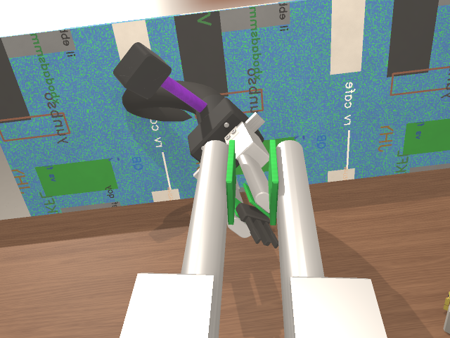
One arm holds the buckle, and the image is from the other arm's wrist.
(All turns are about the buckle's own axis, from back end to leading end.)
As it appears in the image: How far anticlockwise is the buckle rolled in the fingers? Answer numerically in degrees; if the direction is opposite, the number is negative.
14.5
